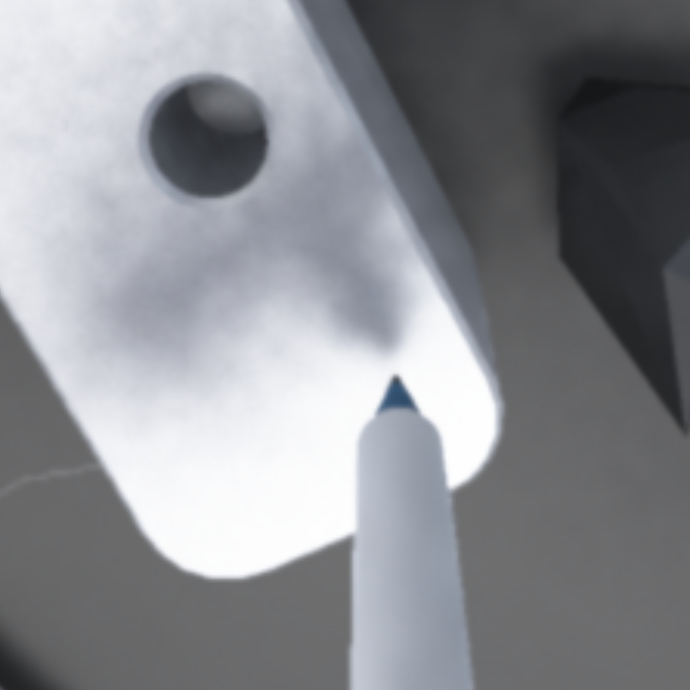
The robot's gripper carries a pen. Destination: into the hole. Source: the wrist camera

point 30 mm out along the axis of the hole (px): (170, 213)
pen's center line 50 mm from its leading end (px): (407, 602)
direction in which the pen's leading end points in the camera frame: [0.07, -0.31, 0.95]
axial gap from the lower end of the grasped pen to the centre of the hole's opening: 3.4 mm
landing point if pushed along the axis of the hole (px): (396, 366)
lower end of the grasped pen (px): (396, 377)
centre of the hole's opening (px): (207, 142)
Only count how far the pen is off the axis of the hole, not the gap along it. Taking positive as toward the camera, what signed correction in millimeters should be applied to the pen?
+23.6 mm
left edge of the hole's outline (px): (147, 131)
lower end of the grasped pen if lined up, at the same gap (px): (203, 149)
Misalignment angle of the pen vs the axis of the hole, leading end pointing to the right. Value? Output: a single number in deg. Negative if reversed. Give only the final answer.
-1
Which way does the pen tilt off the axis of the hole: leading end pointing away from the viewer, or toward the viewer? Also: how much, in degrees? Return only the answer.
0°
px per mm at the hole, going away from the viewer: 8.2
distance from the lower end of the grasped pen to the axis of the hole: 36.1 mm
